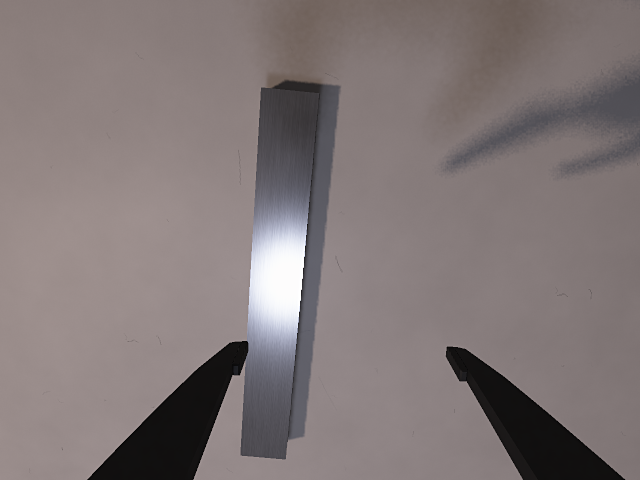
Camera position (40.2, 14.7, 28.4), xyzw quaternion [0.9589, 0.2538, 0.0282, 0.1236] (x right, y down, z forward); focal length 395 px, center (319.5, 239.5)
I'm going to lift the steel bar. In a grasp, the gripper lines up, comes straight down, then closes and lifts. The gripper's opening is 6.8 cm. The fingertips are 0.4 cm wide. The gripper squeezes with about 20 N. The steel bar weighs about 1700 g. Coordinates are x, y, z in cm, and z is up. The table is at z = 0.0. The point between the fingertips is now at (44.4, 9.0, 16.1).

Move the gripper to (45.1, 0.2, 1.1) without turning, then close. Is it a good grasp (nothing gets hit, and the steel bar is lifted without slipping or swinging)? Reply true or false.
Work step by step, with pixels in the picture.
Open fingertips: (240, 339) and (329, 342)
Their height above the table: 1.1 cm
Way in: clear.
The fingers overlap it by 1.0 cm from their tips.
Width at the pads: 3.6 cm
Once gripped, the pads press on it head-on.
Weight: about 1700 g
Center of mass: (276, 291), 4.0 cm horizontally from the middle of where it's gripped
That's more twist than the pads can resist.
Answer: false

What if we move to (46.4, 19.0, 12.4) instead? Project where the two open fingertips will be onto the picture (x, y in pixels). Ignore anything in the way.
(429, 118) and (606, 123)

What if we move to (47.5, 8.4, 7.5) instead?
(319, 301) and (439, 304)

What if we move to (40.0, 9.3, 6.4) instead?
(212, 218) and (331, 221)
